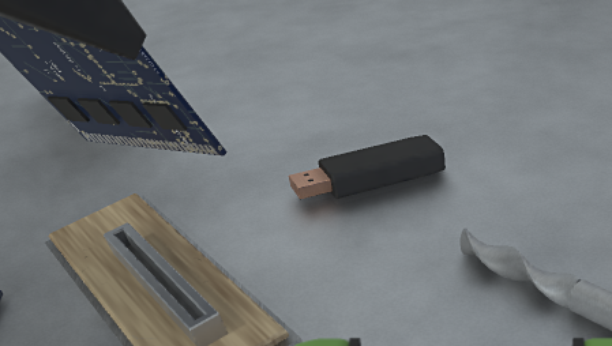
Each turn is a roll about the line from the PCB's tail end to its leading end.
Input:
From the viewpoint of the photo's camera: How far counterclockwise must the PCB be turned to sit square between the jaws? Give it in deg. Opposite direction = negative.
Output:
-6
